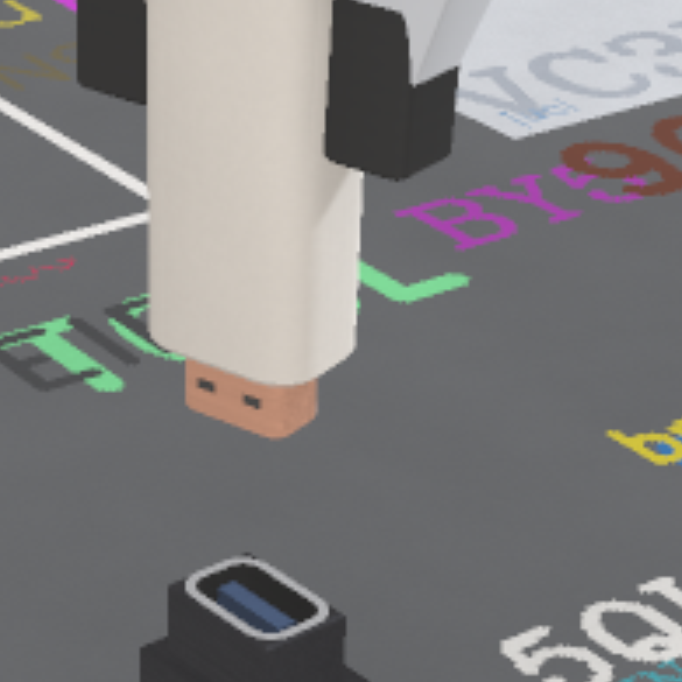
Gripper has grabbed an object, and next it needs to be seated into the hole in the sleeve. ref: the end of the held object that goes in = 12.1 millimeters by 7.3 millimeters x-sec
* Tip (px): x=250, y=410
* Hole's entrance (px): x=256, y=597
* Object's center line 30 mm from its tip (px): x=255, y=114
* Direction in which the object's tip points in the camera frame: [-0.02, 0.81, 0.59]
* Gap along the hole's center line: 20.7 mm
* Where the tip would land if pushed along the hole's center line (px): x=245, y=591
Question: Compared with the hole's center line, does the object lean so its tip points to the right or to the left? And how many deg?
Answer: 0°
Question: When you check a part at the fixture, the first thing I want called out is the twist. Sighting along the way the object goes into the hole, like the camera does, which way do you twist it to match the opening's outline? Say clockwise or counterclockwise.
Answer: clockwise
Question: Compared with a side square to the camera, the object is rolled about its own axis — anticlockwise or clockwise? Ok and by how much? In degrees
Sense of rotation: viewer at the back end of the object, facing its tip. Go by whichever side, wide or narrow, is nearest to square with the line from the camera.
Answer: Clockwise, 35°
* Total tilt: 1°
